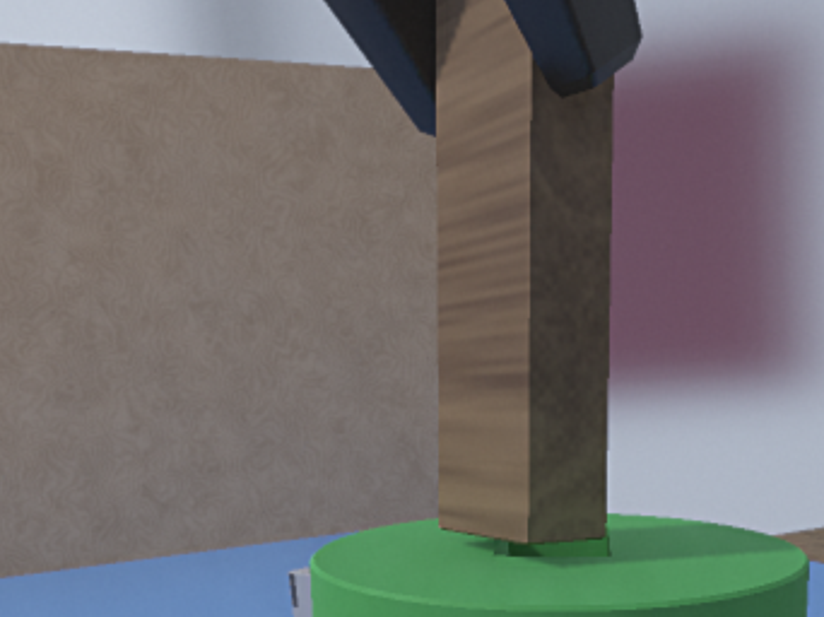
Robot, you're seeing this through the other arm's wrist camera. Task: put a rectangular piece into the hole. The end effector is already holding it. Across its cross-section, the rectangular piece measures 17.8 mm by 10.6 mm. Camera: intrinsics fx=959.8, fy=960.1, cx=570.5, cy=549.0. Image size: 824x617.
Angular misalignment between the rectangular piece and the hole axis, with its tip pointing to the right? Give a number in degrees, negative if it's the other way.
-1

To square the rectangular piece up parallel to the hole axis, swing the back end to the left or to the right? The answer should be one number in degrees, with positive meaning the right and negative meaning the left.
-1

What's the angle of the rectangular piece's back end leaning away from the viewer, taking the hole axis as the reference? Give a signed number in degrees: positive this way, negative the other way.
+3

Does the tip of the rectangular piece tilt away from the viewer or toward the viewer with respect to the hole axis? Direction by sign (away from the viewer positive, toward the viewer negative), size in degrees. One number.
-3

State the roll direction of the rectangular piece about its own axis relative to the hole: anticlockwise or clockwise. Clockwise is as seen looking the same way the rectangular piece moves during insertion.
Anticlockwise

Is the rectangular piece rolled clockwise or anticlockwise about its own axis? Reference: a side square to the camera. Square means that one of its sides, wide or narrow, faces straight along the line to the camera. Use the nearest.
Anticlockwise

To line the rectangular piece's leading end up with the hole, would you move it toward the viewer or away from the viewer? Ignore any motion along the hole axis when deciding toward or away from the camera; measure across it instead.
Away
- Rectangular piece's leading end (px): (519, 534)
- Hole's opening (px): (555, 540)
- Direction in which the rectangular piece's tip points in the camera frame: [-0.01, 0.99, 0.13]
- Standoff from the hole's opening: 0.002 m
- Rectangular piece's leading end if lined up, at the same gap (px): (555, 524)
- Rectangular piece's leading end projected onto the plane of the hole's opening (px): (519, 550)
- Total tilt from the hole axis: 3°
